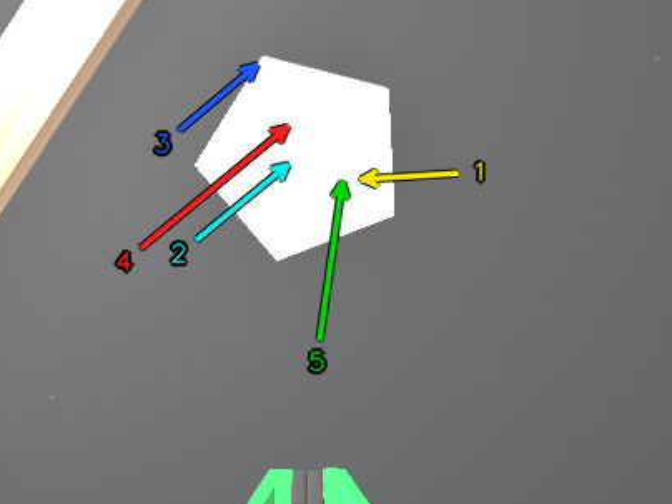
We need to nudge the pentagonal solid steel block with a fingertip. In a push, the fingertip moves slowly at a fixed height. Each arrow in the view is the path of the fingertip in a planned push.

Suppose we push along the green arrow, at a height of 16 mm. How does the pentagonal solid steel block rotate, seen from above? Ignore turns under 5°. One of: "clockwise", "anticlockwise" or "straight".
anticlockwise
